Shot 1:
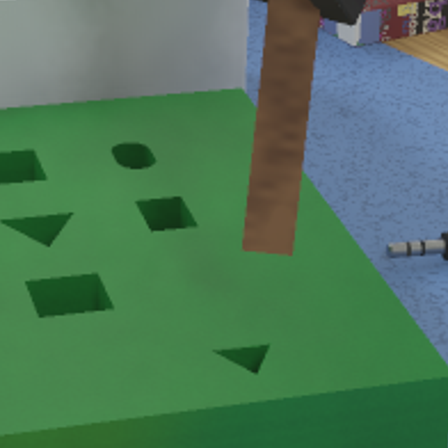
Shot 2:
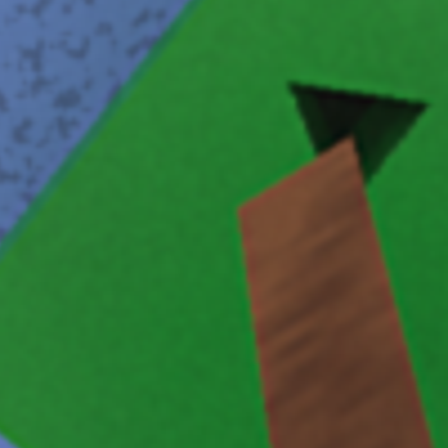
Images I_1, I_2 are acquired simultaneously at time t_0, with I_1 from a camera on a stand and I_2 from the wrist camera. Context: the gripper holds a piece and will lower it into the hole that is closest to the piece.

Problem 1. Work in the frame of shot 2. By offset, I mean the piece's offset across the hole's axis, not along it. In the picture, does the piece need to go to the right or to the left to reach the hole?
It needs to go to the right.
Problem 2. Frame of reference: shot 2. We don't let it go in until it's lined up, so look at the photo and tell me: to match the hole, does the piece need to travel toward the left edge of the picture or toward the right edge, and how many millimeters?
Toward the right edge, 2.8 mm
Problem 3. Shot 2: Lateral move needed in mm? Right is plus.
2.8 mm
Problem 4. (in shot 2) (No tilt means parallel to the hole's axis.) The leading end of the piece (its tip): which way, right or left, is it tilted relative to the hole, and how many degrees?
Left, 5°
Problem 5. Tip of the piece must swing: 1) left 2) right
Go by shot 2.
2
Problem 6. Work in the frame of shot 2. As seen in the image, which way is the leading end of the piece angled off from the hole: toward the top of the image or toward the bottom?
top
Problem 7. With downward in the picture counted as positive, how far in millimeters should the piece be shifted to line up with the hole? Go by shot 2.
-0.8 mm
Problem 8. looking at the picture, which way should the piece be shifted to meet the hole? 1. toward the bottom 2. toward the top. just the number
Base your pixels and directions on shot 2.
2
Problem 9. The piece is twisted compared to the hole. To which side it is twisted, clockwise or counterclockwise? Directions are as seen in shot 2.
Counterclockwise
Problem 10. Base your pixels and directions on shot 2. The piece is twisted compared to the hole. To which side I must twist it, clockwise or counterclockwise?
Clockwise
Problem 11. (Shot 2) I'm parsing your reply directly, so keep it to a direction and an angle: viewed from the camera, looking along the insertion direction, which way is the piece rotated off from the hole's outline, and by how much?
counterclockwise 41°
